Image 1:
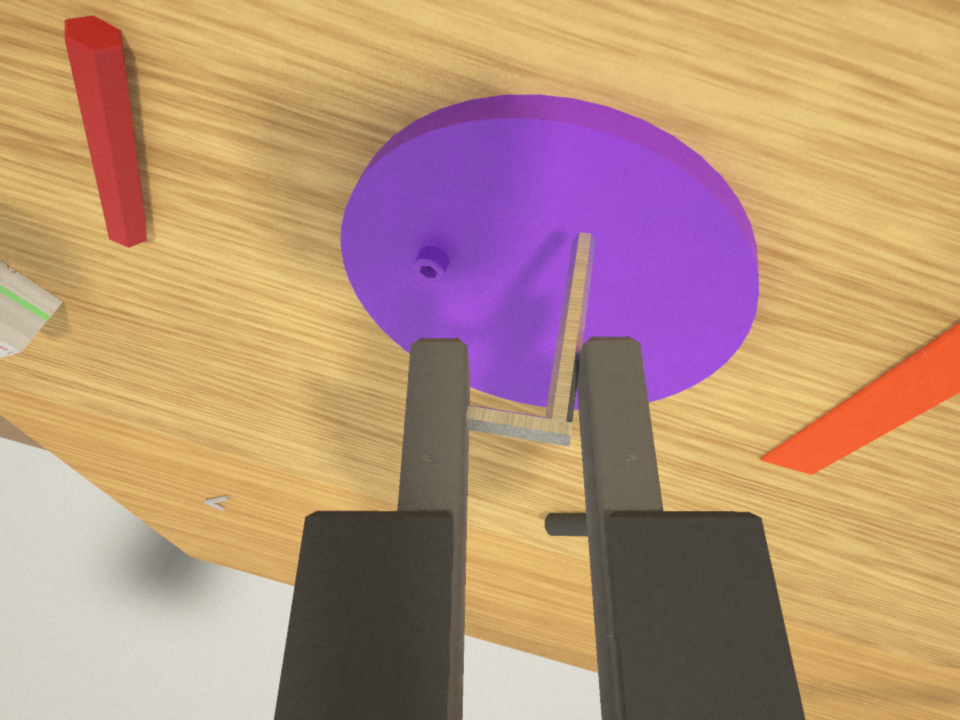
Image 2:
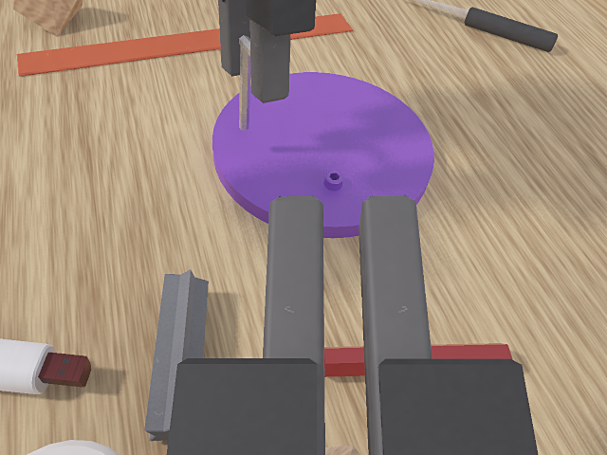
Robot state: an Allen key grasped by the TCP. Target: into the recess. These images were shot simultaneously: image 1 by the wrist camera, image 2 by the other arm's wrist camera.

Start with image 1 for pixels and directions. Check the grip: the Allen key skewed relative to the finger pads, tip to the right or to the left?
right
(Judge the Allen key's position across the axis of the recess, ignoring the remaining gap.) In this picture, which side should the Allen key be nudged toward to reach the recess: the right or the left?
It should be nudged toward the left.
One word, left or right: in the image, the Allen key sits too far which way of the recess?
right
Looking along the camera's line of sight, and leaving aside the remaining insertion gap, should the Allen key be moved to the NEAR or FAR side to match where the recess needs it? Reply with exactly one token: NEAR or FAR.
FAR
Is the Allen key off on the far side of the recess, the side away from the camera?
No
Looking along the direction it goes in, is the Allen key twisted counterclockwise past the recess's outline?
No.
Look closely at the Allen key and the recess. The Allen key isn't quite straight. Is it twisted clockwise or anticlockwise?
clockwise
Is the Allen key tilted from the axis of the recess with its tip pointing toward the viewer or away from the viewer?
toward
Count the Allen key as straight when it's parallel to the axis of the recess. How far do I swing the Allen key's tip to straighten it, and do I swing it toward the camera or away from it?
2°, away from the camera
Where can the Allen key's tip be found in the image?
(584, 239)
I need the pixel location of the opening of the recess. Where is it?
(428, 272)
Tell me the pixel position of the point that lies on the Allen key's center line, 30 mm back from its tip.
(563, 386)
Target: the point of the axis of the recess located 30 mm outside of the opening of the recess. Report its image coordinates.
(385, 381)
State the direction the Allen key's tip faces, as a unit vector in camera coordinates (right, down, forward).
[0.19, -0.85, 0.49]
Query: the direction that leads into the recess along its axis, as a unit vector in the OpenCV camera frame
[0.23, -0.82, 0.53]
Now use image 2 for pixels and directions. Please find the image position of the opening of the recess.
(334, 176)
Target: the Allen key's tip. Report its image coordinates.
(244, 128)
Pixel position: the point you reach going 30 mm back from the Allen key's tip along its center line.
(245, 62)
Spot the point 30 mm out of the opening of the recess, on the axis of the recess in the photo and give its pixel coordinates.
(345, 118)
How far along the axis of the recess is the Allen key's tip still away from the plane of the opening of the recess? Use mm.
7.2 mm
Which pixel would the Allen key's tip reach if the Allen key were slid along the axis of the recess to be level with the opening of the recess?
(244, 141)
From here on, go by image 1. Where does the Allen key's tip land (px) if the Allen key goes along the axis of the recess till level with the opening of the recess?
(589, 211)
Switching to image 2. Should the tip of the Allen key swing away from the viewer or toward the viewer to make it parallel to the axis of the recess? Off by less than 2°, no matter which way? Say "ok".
away
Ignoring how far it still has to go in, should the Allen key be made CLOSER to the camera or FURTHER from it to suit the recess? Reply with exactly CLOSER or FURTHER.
CLOSER
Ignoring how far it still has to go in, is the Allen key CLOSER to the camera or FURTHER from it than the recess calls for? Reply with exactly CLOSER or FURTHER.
FURTHER
